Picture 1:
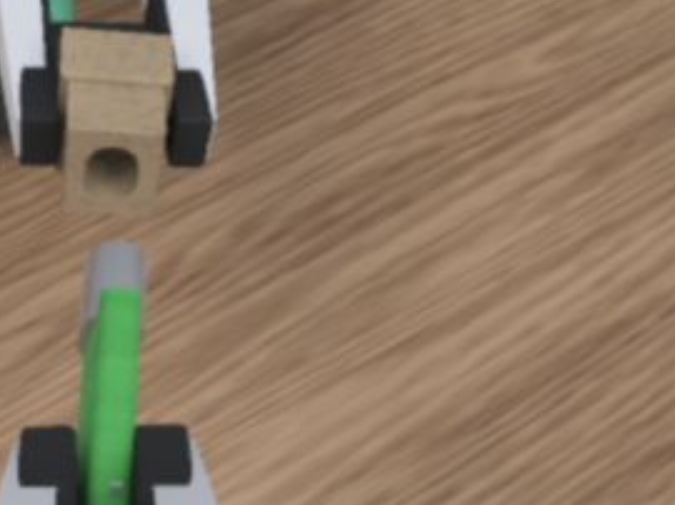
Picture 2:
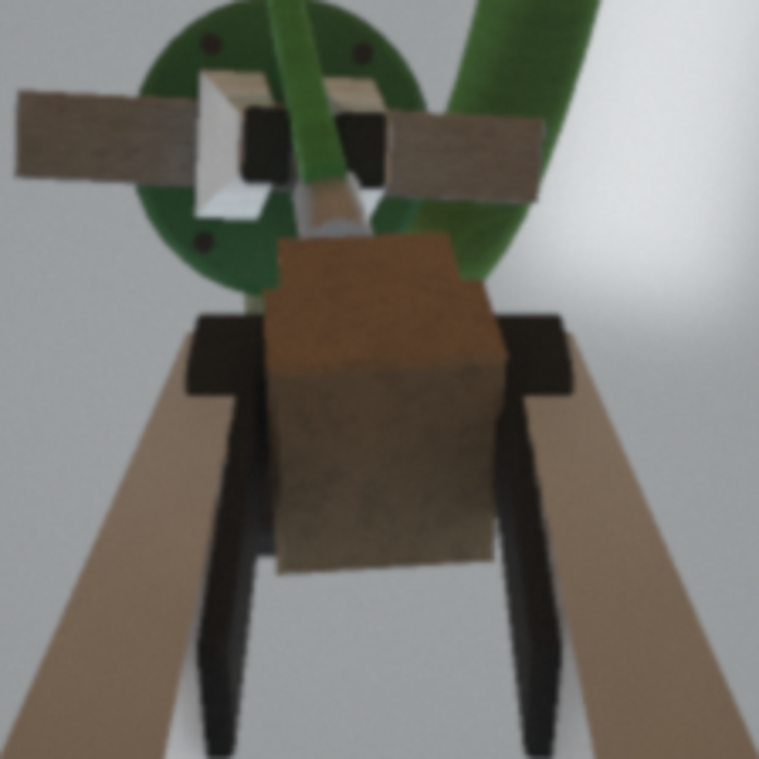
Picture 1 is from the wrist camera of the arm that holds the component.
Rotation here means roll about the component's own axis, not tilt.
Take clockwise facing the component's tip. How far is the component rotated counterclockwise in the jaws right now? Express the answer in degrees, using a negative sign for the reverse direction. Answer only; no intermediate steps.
12
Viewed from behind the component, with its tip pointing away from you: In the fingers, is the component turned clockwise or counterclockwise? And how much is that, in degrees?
12 degrees clockwise
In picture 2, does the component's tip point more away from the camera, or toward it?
toward
